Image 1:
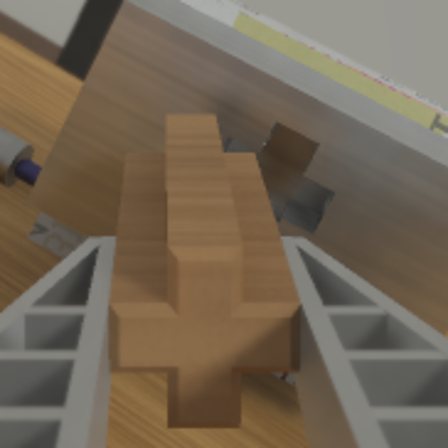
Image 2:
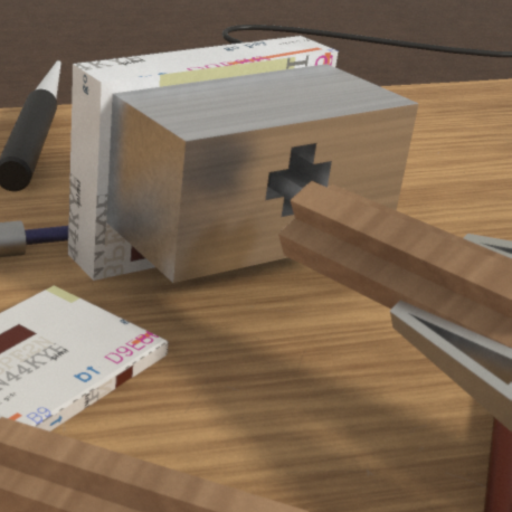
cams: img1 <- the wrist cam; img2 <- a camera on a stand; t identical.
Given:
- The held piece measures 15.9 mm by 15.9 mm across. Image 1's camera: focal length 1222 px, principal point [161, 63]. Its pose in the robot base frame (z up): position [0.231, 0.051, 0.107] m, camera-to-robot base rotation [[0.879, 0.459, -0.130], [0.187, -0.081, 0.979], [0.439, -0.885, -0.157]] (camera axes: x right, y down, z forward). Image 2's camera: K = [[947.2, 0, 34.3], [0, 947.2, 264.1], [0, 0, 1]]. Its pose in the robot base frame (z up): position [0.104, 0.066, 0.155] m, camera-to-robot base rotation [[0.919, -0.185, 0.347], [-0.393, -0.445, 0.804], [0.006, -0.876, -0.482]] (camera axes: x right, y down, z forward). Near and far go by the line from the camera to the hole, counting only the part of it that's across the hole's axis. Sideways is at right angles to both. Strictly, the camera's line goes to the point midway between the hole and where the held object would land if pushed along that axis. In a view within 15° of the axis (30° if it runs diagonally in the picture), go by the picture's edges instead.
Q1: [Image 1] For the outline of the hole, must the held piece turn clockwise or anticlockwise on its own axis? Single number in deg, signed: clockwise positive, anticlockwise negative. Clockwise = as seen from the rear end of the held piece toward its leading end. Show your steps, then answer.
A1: Across its leading end, its midline runs from [133, 174] to [246, 174]
Matched to the hole, that would run from [139, 150] to [240, 198]
So it's rolled about 26° anticlockwise
So: 26

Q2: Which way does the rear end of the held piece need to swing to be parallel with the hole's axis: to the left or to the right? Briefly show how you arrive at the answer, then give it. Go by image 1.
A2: Leading end at [190, 174]
50 mm back along its center line: [203, 327]
If it were straight, that would be at [93, 274]
The difference has a component of 107.7 px to the right
At about 11.54 px/mm, that's 107.7 / 11.54 = 9.3 mm
Its rear end leans asin(9.3 / 50) = 11° that way, so its leading end points to the left
So: left

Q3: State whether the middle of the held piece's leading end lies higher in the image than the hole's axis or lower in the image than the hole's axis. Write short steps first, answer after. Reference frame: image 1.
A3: Leading end at [190, 174], hole at [270, 185]
Gap along the axis ≈ 14.5 mm
Pushed straight in, it lands at [207, 156]
Its miss has a component of 26.2 px toward the top of the picture
Scale that way ≈ 7.26 px/mm
Offset = 26.2 / 7.26 = 3.6 mm
So: higher

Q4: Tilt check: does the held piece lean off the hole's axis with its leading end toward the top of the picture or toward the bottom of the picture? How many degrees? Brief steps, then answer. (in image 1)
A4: Leading end at [190, 174]
50 mm back along its center line: [203, 327]
If it were straight, that would be at [93, 274]
The difference has a component of 50.5 px toward the bottom of the picture
At about 11.53 px/mm, that's 50.5 / 11.53 = 4.4 mm
Its rear end leans asin(4.4 / 50) = 5° that way, so its leading end points toward the top of the picture
So: 5° up

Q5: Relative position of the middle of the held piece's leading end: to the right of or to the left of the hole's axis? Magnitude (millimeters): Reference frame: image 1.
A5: 8.7 mm left
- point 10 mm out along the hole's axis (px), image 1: [262, 199]
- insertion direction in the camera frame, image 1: [0.19, -0.08, 0.98]
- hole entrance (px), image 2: [298, 180]
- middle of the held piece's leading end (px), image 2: [304, 217]
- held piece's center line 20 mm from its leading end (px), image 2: [389, 256]
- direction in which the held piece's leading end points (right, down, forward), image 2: [-0.57, -0.39, 0.72]
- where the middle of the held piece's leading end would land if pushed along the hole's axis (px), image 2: [261, 190]

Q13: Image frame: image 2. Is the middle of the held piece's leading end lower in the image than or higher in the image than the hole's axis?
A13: lower

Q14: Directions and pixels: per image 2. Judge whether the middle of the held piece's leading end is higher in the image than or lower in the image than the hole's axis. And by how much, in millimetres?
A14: 5.8 mm lower
